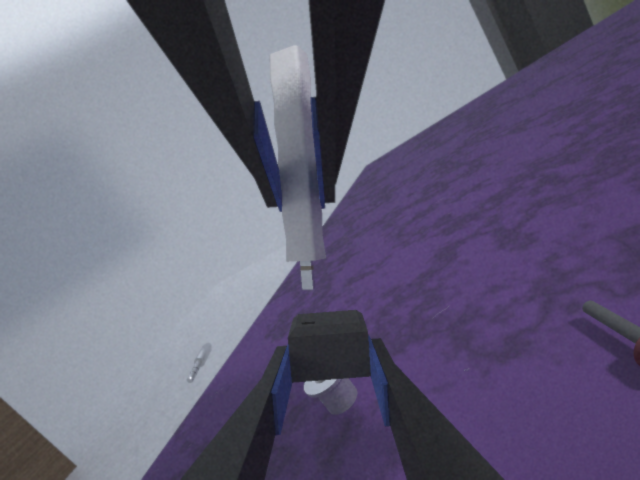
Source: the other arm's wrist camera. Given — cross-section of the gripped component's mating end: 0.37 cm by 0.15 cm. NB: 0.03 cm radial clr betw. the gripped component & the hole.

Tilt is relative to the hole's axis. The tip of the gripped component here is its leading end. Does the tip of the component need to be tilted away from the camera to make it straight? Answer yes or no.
yes
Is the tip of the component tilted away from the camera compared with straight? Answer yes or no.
no
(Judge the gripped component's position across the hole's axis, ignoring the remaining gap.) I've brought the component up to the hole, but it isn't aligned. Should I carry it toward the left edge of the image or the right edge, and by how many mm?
The left edge, 1.1 mm
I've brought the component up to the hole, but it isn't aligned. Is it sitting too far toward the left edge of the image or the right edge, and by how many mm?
The right edge, 1.1 mm
